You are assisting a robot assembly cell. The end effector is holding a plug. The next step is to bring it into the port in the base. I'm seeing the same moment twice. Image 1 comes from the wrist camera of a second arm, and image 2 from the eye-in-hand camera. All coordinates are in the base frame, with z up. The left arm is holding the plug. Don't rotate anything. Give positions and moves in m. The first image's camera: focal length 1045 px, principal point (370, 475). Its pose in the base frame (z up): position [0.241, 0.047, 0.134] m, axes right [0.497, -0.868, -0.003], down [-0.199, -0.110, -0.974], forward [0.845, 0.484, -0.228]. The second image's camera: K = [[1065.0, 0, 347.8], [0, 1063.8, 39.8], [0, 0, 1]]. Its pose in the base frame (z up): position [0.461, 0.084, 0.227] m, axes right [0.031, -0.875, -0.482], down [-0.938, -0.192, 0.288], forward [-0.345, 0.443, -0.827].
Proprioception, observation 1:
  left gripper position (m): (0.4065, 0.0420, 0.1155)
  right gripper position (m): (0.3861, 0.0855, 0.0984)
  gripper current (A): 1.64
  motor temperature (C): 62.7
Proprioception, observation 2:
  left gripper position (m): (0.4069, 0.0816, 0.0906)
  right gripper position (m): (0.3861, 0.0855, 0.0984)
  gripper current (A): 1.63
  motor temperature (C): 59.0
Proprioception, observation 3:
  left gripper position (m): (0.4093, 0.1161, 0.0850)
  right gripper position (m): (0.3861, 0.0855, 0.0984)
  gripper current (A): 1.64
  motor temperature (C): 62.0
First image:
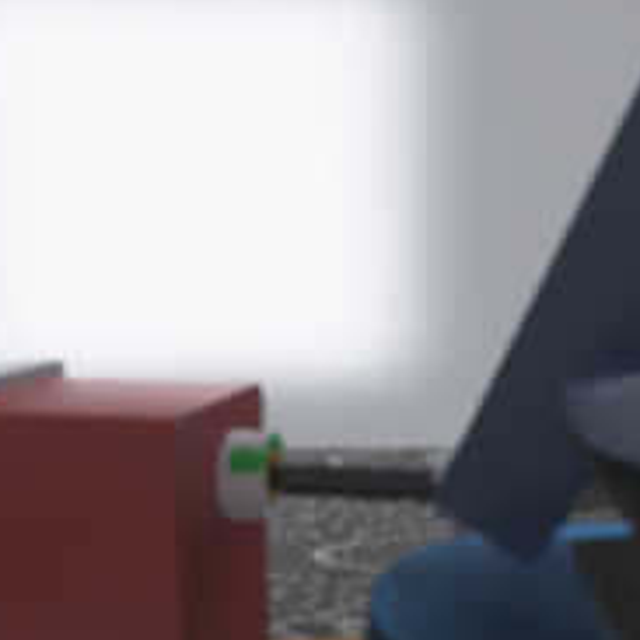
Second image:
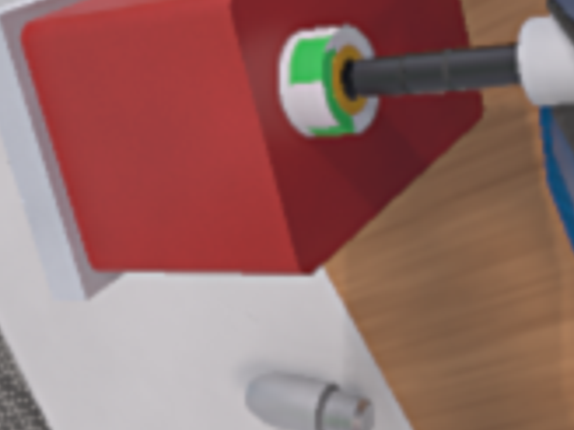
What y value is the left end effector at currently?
0.1161
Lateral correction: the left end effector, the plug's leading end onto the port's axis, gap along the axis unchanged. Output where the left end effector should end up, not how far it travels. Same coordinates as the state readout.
(0.4093, 0.1161, 0.0852)
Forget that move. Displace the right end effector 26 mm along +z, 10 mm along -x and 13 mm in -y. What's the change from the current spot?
(-0.0100, -0.0130, 0.0260)
